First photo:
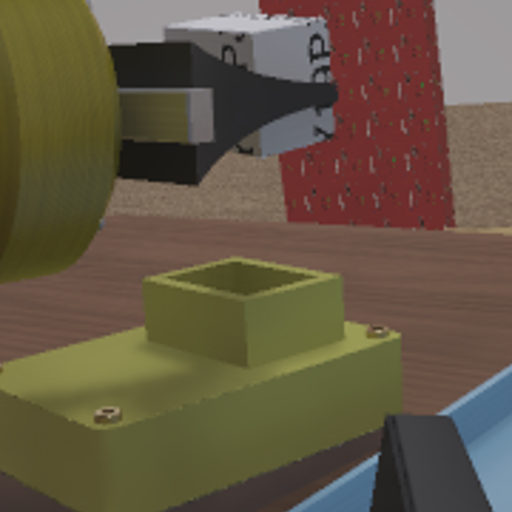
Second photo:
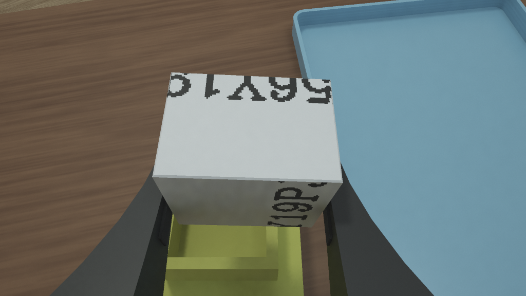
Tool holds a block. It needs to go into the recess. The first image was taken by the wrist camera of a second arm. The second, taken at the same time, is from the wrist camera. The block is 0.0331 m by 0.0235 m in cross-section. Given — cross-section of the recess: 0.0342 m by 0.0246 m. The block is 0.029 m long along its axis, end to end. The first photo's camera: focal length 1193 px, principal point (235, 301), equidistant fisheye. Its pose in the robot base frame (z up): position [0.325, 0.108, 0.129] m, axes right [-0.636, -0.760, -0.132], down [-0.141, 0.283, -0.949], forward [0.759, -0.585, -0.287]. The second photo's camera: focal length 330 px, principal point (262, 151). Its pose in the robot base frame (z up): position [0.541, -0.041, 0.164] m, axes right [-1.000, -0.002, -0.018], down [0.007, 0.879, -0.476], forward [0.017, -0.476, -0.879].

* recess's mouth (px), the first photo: (239, 277)
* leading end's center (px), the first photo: (253, 140)
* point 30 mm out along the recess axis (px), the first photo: (232, 162)
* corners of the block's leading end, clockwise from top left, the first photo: (174, 141), (245, 123), (334, 138), (261, 158)
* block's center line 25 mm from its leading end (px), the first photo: (245, 39)
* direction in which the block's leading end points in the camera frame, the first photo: [0.08, 0.93, 0.35]
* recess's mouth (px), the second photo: (219, 223)
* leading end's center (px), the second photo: (247, 182)
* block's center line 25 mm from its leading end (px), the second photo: (249, 134)
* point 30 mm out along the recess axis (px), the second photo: (206, 184)
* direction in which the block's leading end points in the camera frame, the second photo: [-0.06, 0.48, 0.88]
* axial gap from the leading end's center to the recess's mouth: 36.6 mm
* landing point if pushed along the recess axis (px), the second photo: (253, 230)
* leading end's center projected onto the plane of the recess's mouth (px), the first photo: (262, 285)
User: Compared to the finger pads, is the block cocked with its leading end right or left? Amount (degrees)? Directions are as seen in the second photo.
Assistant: left, 5°
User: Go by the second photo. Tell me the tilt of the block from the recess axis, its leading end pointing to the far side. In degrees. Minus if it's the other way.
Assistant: 6
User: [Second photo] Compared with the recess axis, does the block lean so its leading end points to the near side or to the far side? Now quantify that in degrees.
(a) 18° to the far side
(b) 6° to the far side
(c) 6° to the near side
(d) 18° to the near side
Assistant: b
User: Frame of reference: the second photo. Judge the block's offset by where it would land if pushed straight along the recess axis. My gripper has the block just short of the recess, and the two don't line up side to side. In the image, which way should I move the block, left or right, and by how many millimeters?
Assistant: Left, 11.2 mm
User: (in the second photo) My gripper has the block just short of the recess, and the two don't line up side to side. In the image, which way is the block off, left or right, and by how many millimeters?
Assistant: Right, 11.2 mm
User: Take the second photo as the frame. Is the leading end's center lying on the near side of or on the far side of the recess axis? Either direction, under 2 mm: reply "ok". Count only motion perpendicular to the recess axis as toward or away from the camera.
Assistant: near side
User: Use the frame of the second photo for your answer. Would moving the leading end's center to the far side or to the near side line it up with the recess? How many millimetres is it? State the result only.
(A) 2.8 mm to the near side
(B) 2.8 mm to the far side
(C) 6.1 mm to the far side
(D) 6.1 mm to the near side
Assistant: C
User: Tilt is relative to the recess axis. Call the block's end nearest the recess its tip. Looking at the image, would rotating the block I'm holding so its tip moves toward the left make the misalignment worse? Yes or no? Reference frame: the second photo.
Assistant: Yes
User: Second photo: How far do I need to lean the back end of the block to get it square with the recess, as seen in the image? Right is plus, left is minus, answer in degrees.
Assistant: -3°
